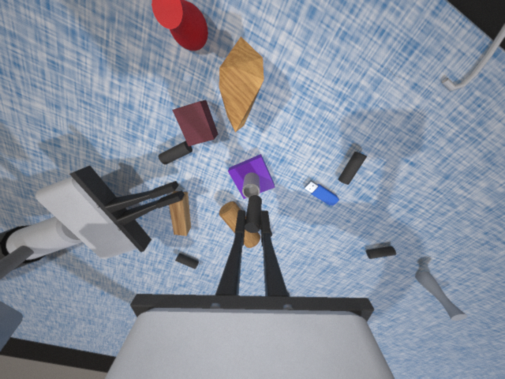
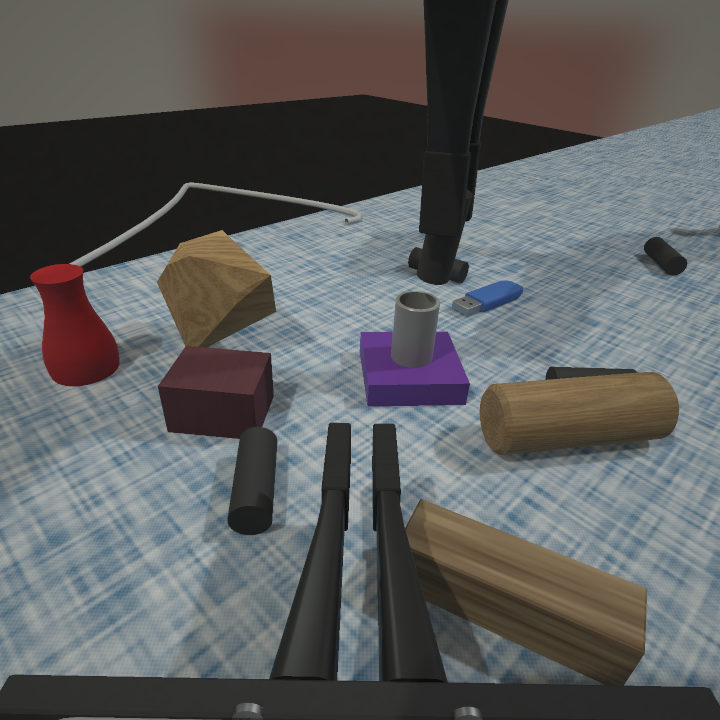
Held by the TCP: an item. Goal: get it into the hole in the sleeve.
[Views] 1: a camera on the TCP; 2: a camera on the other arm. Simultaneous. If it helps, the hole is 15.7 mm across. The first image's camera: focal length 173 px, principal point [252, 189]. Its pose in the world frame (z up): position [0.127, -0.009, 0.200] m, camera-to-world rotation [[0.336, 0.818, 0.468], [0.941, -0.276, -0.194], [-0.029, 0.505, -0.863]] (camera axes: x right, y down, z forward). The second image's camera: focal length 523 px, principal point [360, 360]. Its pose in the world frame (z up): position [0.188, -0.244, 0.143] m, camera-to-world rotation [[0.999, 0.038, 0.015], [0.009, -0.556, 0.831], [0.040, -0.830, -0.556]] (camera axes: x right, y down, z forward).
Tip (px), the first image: [255, 200]
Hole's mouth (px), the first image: [251, 191]
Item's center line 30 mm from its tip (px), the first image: [252, 222]
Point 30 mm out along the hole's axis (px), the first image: [249, 208]
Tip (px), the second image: [432, 276]
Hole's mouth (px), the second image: [417, 300]
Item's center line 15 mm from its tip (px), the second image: [441, 243]
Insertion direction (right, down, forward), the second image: [-0.04, 0.83, 0.56]
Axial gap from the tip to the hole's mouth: 10 mm
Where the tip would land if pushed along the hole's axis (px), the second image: [430, 297]
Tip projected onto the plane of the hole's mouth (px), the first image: [255, 195]
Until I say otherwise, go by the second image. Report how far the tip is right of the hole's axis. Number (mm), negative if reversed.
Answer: 5
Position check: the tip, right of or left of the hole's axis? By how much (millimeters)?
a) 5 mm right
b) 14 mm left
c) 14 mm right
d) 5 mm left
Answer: a
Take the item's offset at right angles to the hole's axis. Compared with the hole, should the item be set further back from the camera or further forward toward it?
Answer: Further forward
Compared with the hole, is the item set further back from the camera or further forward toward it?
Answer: Further back
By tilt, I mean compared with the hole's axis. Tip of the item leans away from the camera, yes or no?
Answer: Yes
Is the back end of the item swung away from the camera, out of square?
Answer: No
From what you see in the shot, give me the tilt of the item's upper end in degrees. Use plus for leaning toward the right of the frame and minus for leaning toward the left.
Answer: 6°
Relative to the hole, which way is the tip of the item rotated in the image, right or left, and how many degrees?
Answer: Left, 6 degrees
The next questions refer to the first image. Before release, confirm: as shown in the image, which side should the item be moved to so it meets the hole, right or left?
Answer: Left
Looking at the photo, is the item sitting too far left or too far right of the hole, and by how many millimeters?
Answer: Too far right, 5 mm
